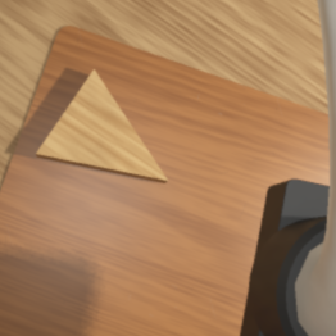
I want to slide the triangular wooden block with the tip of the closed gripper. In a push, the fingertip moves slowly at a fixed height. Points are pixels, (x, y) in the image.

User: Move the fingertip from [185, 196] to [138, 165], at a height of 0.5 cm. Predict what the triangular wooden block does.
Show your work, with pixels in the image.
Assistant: In the image, it goes mostly left.
The center of mass is at [98, 136].
The push's line passes through the center of mass.
Pushing left, through the center of mass, slides it with almost no turn.
Answer: It slides along with almost no turn.
